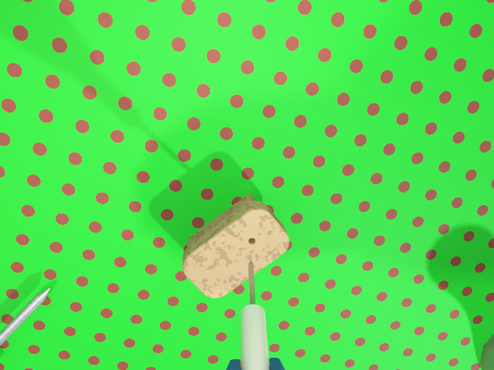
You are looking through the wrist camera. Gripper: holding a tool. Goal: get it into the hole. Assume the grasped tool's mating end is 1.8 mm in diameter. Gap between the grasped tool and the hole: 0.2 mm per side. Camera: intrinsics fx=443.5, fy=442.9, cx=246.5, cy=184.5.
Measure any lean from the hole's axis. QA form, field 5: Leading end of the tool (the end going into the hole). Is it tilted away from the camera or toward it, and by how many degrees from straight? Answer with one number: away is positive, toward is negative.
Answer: -2°
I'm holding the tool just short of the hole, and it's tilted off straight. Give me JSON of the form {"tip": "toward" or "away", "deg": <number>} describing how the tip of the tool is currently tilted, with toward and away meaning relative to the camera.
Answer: {"tip": "toward", "deg": 2}
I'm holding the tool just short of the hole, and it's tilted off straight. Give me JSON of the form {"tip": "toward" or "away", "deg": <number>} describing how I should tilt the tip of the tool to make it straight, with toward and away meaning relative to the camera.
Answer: {"tip": "away", "deg": 2}
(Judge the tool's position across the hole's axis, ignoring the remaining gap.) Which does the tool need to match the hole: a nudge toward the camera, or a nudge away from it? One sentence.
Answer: It needs a nudge toward the camera.
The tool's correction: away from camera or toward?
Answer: Toward the camera.
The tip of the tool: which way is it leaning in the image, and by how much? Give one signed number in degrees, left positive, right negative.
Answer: -5°
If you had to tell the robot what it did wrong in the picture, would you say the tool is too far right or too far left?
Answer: I'd say it's too far left.
